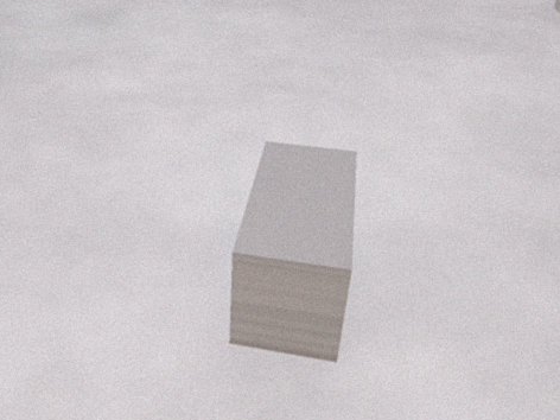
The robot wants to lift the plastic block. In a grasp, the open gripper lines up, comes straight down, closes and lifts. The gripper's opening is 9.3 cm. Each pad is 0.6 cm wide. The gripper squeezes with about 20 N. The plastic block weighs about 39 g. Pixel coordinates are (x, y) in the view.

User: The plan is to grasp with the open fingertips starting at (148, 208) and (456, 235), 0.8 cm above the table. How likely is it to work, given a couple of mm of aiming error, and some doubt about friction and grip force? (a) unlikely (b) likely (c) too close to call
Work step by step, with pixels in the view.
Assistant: Way in: clear.
The fingers overlap it by 2.2 cm from their tips.
Width at the pads: 2.7 cm
Once gripped, the pads press on it head-on.
Weight: about 39 g
Center of mass: (297, 240), 1.9 cm horizontally from the middle of where it's gripped
The pads can hold that.
Answer: b
